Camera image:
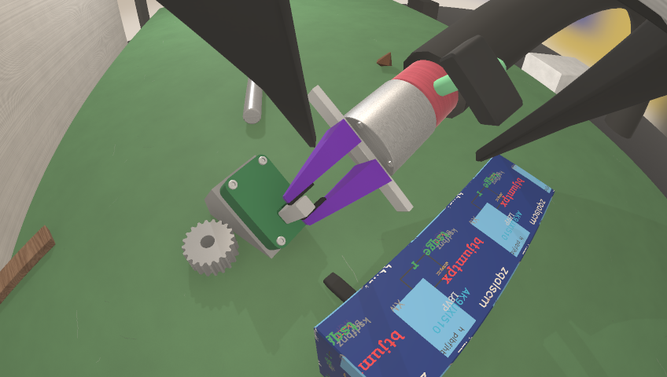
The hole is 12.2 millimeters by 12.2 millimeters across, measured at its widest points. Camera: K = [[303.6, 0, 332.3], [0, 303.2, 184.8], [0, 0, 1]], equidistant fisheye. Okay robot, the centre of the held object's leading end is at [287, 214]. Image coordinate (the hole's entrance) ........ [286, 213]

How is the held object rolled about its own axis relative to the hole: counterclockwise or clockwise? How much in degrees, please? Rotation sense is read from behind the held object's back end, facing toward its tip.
counterclockwise, 0.6 degrees

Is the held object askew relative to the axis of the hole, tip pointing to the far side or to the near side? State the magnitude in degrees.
0.0 degrees
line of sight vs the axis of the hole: 27.3 degrees
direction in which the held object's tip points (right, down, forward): [-0.55, 0.27, 0.79]
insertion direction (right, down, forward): [-0.55, 0.27, 0.79]
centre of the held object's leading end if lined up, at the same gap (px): [287, 213]
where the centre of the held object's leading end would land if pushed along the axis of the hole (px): [286, 214]
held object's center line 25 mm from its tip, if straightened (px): [303, 207]
